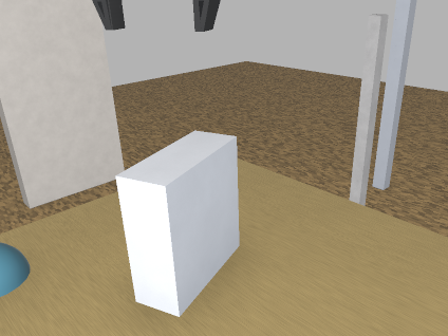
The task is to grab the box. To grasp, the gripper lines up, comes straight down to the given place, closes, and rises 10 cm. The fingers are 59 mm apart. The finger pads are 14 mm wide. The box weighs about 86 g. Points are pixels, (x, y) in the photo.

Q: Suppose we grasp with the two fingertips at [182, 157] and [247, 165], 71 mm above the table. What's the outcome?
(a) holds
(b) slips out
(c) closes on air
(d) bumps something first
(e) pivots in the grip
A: b
